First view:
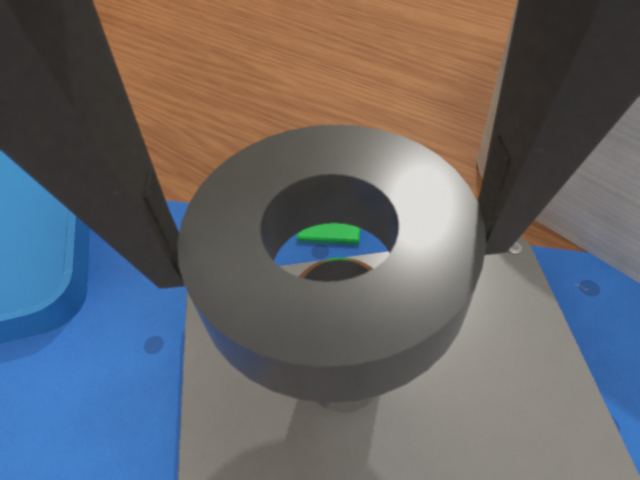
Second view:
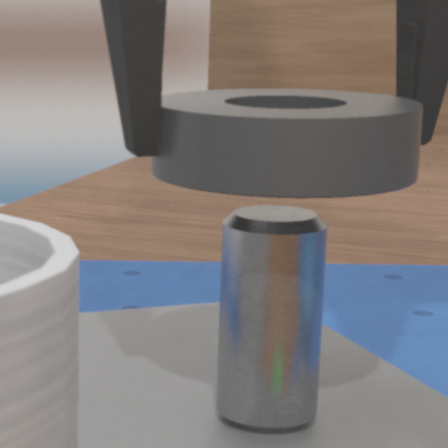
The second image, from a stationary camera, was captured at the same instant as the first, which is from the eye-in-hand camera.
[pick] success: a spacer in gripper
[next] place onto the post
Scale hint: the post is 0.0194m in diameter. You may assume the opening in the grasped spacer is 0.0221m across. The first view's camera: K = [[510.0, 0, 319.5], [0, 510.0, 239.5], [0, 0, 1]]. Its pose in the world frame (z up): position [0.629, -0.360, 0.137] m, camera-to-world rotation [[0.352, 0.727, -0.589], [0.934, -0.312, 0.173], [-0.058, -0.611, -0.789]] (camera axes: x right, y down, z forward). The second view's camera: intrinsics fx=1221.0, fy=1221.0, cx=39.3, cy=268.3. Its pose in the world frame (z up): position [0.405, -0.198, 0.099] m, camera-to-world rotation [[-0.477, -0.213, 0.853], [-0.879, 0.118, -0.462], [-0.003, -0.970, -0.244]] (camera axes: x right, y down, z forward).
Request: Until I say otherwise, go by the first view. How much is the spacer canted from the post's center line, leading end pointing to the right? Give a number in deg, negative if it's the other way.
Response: 0
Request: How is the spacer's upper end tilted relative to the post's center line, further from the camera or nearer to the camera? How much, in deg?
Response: 0°
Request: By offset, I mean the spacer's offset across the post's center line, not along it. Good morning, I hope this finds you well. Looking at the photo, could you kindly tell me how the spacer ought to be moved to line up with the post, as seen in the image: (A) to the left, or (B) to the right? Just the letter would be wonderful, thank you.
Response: B
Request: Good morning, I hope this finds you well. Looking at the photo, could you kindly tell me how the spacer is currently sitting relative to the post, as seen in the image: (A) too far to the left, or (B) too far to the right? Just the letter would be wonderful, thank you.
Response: A
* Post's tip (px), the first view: (339, 292)
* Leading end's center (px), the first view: (332, 270)
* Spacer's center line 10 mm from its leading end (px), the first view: (330, 236)
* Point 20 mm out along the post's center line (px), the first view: (335, 226)
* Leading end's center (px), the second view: (281, 174)
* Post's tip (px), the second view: (275, 213)
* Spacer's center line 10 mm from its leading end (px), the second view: (284, 120)
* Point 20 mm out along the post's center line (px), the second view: (279, 105)
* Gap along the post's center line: 0.73 cm
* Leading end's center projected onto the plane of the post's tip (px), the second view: (280, 212)
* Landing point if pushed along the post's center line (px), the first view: (333, 292)
